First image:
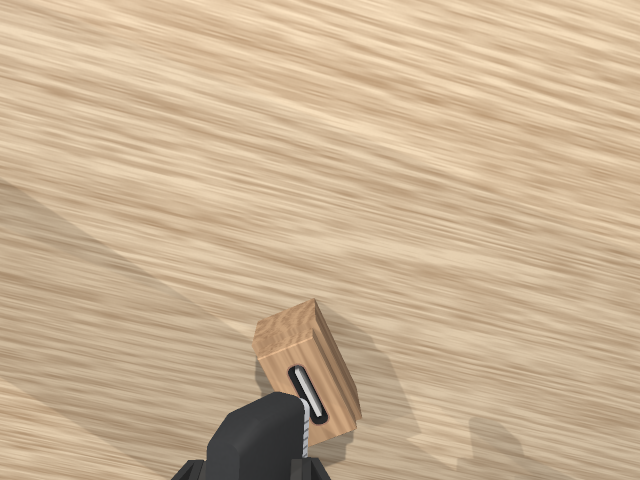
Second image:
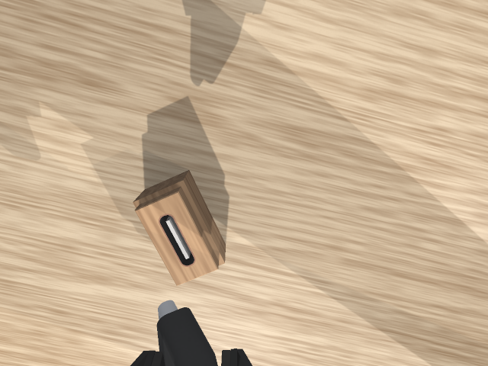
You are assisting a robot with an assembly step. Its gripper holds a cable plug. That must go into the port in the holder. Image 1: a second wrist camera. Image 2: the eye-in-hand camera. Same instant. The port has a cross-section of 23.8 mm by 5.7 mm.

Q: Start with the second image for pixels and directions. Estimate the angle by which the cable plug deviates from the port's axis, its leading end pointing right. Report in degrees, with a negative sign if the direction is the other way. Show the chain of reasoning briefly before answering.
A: Leading end at (167, 326)
10 mm back along its center line: (179, 352)
If it were straight, that would be at (160, 350)
The difference has a component of 19.4 px right
At about 3.52 px/mm, that's 19.4 / 3.52 = 5.5 mm
Its rear end leans asin(5.5 / 10) = 33° that way, so its leading end points left
Final answer: -33
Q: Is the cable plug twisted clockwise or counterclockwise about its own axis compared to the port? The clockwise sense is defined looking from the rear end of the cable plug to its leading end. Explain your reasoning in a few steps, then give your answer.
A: Across its leading end, its midline runs from (159, 329) to (175, 322)
Matched to the port, that would run from (160, 331) to (174, 321)
So it's rolled about 23° clockwise
Final answer: Clockwise
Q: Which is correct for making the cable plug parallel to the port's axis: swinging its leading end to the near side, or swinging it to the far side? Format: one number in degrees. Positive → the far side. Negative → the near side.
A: 5
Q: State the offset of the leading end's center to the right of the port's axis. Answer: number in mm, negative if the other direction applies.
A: 5.9
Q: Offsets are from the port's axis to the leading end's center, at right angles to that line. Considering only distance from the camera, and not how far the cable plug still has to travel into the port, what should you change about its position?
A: Move it closer to the camera
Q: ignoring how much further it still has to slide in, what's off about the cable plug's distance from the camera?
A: it's too far
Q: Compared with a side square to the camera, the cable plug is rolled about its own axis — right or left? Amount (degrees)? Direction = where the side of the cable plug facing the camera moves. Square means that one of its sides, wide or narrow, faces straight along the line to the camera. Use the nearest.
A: 12° right
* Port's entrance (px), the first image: (308, 395)
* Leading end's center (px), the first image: (298, 446)
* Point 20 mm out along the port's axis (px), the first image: (308, 437)
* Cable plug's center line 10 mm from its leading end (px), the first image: (275, 463)
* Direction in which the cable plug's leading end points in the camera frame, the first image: [0.49, 0.02, 0.87]
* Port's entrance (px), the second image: (177, 240)
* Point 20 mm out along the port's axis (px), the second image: (168, 265)
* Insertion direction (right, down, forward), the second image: [-0.01, -0.27, 0.96]
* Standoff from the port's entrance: 37.3 mm
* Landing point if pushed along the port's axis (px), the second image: (184, 266)
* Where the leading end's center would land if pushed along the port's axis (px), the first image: (301, 364)
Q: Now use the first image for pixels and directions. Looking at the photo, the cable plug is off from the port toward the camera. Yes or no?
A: Yes
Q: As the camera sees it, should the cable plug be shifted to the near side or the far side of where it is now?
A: the far side
